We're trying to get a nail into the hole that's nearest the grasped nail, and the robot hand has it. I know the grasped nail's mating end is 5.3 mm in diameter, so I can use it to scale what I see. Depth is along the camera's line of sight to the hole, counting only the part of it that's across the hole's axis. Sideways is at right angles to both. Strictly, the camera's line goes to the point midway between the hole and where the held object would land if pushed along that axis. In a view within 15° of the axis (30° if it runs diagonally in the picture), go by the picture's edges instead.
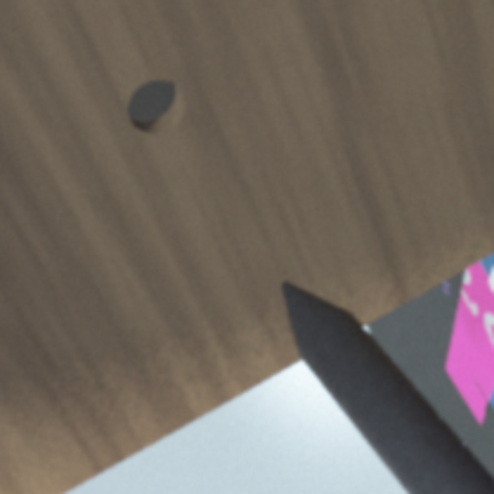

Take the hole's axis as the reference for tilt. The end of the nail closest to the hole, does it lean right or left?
It leans left.
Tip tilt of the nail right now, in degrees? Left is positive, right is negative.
+2°
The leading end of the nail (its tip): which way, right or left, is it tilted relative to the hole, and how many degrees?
Left, 2°
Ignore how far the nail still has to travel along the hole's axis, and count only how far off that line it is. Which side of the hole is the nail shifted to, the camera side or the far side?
The camera side, 3 mm.
